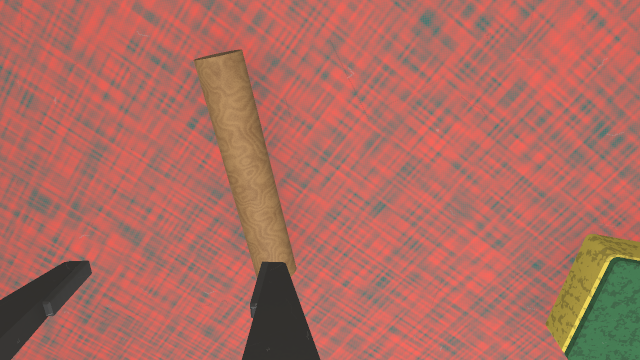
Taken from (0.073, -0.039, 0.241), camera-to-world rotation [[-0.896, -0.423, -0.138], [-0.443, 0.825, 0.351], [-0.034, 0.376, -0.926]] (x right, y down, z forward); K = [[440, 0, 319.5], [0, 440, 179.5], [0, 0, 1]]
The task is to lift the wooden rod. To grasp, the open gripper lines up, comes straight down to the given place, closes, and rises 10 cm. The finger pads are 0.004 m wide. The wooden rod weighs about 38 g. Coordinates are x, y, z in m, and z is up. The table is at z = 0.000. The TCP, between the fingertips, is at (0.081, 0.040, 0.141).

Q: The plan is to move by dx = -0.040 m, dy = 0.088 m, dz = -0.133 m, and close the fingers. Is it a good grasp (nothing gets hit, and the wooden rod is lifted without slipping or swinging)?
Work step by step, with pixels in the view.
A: Open fingertips: (224, 279) and (297, 279)
Their height above the table: 0.008 m
Way in: clear.
Between the pads: nothing. They close 0.004 m to the side of it.
Answer: No.
